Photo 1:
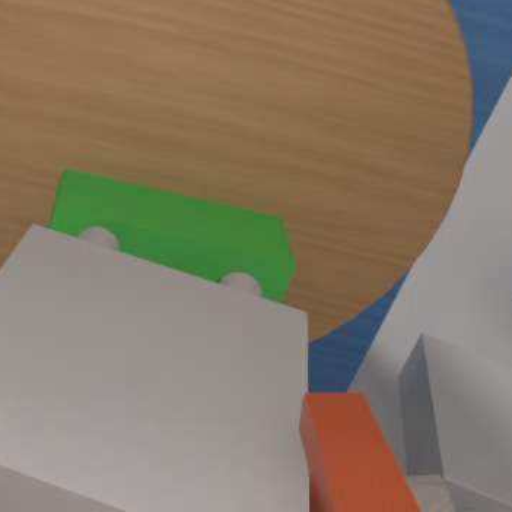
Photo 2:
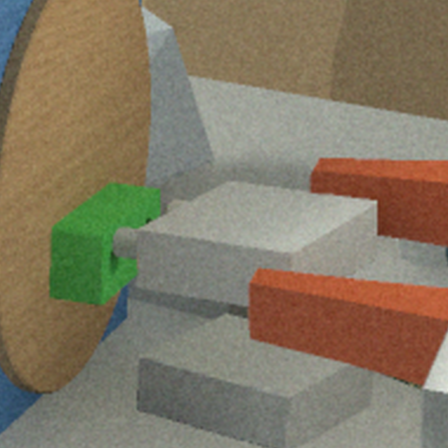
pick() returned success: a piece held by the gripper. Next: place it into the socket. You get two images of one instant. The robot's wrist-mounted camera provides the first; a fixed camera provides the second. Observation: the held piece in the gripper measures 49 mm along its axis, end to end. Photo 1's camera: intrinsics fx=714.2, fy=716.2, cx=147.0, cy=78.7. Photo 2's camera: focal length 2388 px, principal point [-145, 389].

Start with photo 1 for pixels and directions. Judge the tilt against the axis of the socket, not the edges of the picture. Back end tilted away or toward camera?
toward
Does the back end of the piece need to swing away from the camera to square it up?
Yes
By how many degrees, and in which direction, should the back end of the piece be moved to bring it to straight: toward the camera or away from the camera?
7°, away from the camera
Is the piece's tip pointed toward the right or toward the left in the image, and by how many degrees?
Toward the right, 11°
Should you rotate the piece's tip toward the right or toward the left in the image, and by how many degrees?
Toward the left, 11°
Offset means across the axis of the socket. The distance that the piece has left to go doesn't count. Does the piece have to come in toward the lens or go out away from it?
out
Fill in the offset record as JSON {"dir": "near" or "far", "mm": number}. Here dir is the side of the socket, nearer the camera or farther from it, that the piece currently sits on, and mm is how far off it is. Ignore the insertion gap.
{"dir": "near", "mm": 5.2}
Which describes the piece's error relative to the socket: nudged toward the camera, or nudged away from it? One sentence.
It's nudged toward the camera.
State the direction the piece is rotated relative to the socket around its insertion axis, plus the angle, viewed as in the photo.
counterclockwise, 2°
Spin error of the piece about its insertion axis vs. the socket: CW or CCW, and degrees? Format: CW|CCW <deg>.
CCW 2
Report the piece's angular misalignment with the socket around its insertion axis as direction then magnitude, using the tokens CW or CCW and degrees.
CCW 2
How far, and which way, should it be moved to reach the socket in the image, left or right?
0.8 mm left
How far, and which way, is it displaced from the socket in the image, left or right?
0.8 mm right
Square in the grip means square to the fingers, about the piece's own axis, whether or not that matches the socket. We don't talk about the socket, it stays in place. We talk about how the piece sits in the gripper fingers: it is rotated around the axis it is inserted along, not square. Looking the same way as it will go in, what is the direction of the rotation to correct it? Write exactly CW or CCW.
CCW
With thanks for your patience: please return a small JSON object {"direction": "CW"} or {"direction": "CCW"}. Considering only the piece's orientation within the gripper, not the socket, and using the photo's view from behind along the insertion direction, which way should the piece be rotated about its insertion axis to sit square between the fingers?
{"direction": "CCW"}
